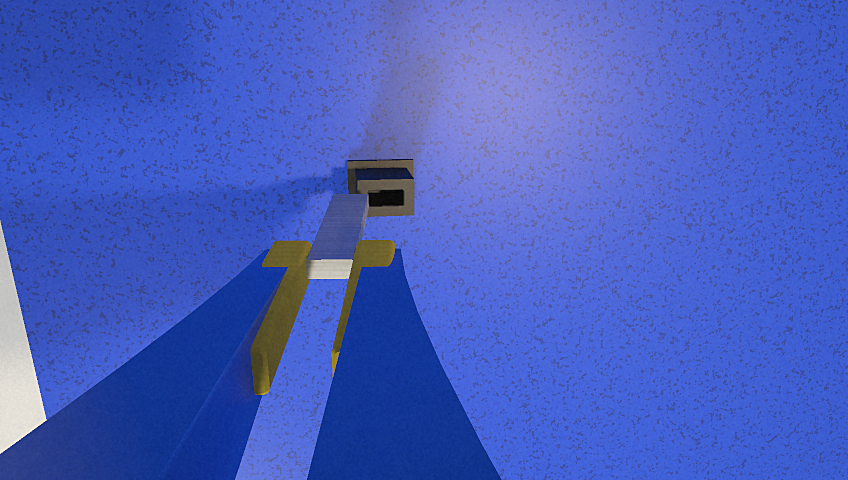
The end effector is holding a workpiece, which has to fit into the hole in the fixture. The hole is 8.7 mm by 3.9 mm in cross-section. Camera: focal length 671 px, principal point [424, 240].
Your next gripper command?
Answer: Swing the workpiece's tail end 6.5° to the right and 5.0° toward the top of the picture, pivoting on its tip. Move the workpiece 8.8 mm to the right. Then guide it straight in.
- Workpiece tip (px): [350, 201]
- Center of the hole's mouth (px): [386, 198]
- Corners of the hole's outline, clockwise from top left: [368, 190], [403, 189], [403, 205], [368, 206]
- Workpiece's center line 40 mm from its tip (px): [331, 264]

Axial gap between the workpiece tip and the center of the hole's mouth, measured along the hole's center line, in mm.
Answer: Hard to tell from nearly end-on: probably 3 to 20 mm. A look from the side would help.
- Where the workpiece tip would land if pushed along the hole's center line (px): [350, 197]
